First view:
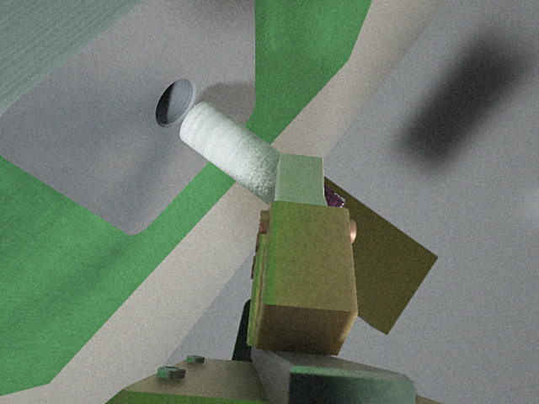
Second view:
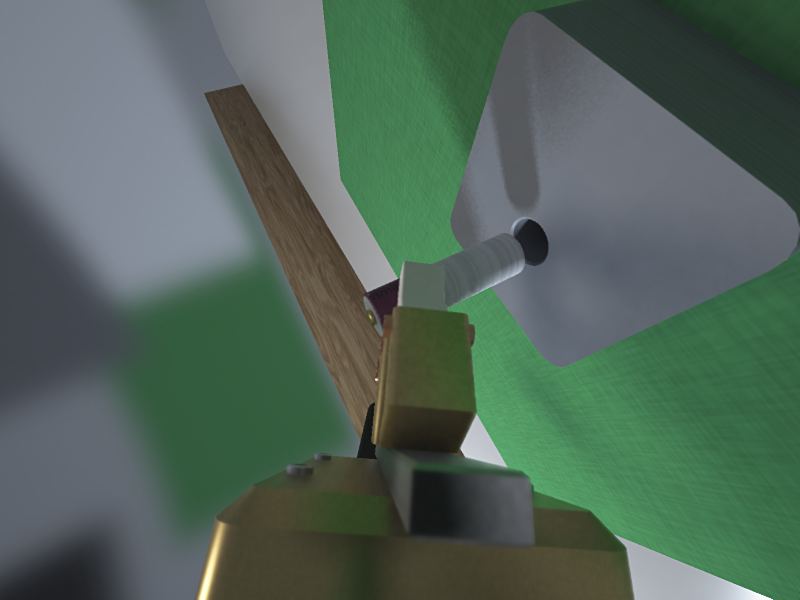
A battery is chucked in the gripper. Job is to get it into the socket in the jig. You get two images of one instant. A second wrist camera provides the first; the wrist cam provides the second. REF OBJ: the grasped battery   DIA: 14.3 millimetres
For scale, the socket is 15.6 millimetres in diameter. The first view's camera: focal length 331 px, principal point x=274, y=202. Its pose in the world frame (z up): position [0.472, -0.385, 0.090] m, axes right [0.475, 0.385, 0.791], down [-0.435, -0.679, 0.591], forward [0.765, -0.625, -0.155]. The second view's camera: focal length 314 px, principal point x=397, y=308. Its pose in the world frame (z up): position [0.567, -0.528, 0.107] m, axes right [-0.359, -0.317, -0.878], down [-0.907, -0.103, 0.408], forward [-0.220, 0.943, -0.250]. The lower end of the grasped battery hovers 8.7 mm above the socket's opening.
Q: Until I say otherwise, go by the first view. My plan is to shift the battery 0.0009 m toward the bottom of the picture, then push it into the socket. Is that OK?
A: No. That move goes the wrong way. Move the battery 0.0009 m toward the top of the picture. Then push it straight in.
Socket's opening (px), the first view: x=176, y=103
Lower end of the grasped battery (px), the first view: x=196, y=121
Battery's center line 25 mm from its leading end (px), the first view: x=261, y=169
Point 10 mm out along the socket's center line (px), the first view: x=201, y=121
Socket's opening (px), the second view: x=528, y=242
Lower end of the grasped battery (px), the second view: x=509, y=253
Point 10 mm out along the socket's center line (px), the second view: x=504, y=252
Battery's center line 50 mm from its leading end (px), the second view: x=373, y=316
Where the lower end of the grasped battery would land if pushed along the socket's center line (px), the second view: x=529, y=244
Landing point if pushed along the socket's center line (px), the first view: x=174, y=105
